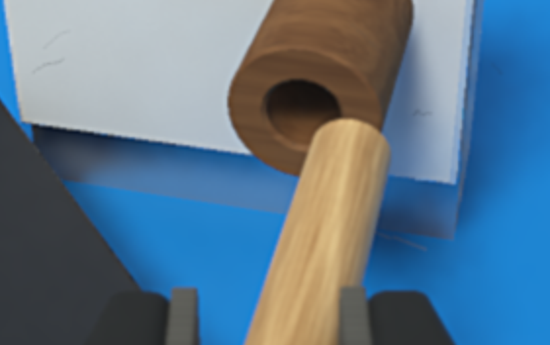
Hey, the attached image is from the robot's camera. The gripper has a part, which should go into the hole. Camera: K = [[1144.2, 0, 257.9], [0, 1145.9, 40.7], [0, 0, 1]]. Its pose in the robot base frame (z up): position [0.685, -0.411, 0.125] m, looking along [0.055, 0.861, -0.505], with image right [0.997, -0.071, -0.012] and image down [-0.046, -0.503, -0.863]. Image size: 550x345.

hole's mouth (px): (302, 115)
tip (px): (351, 152)
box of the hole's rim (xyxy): [265, 82, 340, 147]
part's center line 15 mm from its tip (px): (325, 242)
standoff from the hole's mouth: 12.2 mm
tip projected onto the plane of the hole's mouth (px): (369, 94)
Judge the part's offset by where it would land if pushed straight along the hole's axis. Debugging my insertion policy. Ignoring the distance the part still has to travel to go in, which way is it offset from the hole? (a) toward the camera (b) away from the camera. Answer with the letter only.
a
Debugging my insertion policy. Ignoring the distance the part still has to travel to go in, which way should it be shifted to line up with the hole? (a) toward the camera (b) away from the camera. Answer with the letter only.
b
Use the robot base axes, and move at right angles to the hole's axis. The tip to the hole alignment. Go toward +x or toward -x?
-x
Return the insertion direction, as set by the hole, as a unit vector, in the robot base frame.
[0.32, 0.95, 0.00]
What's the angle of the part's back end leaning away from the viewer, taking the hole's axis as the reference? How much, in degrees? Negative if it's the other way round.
2
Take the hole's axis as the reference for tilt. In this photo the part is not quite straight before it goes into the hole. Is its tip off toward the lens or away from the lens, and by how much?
Toward the lens, 2°
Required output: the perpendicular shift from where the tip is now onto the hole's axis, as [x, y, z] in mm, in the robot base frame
[-7.9, 2.6, -4.4]
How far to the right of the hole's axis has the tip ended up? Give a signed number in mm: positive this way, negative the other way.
6.9
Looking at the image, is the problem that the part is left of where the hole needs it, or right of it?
It's right of it.
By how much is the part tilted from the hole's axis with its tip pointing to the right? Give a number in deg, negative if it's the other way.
-1
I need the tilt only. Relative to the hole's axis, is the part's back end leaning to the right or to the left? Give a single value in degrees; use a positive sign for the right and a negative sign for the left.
1
